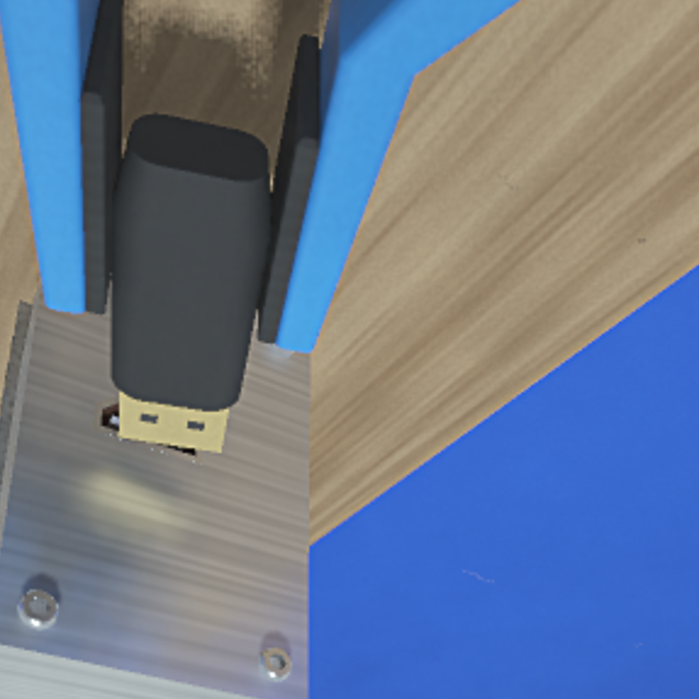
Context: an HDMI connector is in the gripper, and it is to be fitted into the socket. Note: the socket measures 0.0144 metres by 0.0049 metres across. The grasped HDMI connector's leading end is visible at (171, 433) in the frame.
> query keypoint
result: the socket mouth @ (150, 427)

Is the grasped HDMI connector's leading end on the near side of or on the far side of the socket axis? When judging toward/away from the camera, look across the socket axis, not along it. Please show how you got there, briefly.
Tip at (171, 433), socket at (150, 427)
Gap along the axis ≈ 5.3 mm
Pushed straight in, it lands at (159, 458)
Its miss has a component of 21.6 px to the near side
Scale that way ≈ 5.35 px/mm
Offset = 21.6 / 5.35 = 4.0 mm
So: near side

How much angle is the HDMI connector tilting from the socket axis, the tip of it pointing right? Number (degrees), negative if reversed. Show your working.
Tip at (171, 433)
30 mm back along its center line: (193, 210)
If it were straight, that would be at (264, 245)
The difference has a component of 80.4 px left
At about 10.27 px/mm, that's 80.4 / 10.27 = 7.8 mm
Its back end leans asin(7.8 / 30) = 15° that way, so its tip points right
So: +15

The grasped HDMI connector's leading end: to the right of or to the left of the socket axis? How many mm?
2.9 mm right
